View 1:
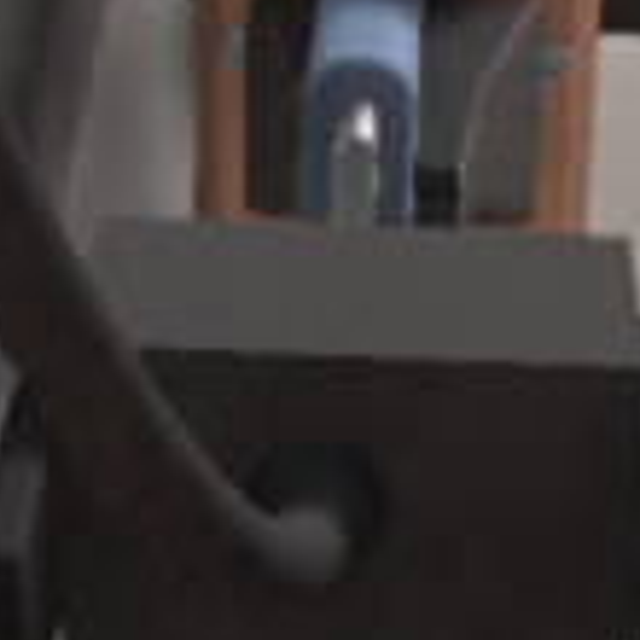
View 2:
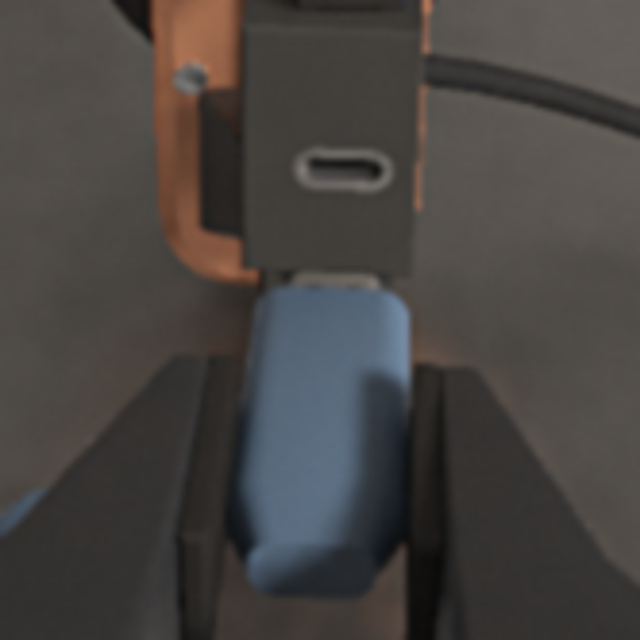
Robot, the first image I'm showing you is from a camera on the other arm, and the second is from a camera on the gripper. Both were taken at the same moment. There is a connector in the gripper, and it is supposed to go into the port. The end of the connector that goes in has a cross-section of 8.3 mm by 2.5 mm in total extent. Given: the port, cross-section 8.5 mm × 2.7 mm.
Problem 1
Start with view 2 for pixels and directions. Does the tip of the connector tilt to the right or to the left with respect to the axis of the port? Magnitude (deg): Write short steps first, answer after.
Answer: Tip at (334,283)
30 mm back along its center line: (319,470)
If it were straight, that would be at (321,470)
The difference has a component of 1.3 px to the left
At about 12.89 px/mm, that's 1.3 / 12.89 = 0.1 mm
Its tail end leans asin(0.1 / 30) = 0° that way
=> 0 degrees

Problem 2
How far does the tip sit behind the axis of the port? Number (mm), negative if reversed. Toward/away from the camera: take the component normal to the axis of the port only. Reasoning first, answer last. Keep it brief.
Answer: View 2: tip at (334,283), port at (343,169)
View 1: tip at (353,196), port at (333,356)
Let g be the gap along the axis, d the offset away from view 2's camera, and s the offset to the right in view 2
s ≈ -0.1 mm
In view 2 it looks 10.6 mm out along the axis: 0.42 g + 0.91 d = 10.6
In view 1 it looks 0.1 mm across the axis (right is positive): -0.99 d - 0.12 s = 0.1
Solving: g = 25.4 mm, d = -0.1 mm
=> -0.1

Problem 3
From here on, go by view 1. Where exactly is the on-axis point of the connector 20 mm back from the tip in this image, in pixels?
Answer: (363,98)

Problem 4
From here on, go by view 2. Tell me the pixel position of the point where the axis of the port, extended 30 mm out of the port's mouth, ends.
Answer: (333,311)

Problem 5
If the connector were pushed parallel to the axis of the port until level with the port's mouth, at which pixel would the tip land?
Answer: (342,169)

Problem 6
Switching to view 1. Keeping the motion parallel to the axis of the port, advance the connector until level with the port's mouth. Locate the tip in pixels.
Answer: (334,357)

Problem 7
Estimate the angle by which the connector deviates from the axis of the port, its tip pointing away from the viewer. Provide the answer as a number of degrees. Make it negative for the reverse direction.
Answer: 0
